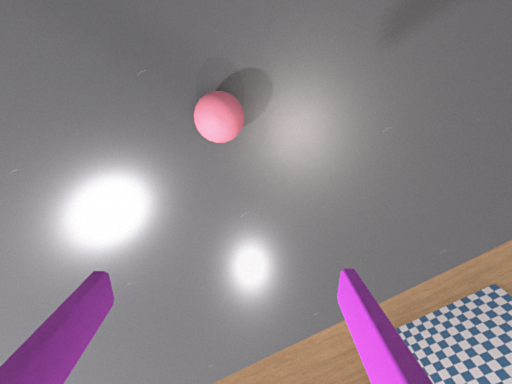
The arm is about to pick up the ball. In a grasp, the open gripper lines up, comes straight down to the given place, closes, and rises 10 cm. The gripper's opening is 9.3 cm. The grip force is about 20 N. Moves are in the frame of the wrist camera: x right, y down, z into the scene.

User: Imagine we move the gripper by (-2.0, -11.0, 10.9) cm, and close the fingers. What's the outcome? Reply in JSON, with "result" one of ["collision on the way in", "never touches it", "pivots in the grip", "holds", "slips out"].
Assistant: {"result": "holds"}

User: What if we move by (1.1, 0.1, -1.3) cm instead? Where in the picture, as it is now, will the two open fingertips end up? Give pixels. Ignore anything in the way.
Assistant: (122, 302) and (380, 299)

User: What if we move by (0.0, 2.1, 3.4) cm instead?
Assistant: (146, 302) and (319, 300)

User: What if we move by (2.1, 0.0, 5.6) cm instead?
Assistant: (195, 254) and (343, 252)

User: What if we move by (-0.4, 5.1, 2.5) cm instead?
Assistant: (131, 370) and (315, 366)

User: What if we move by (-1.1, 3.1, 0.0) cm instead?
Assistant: (83, 363) and (311, 359)
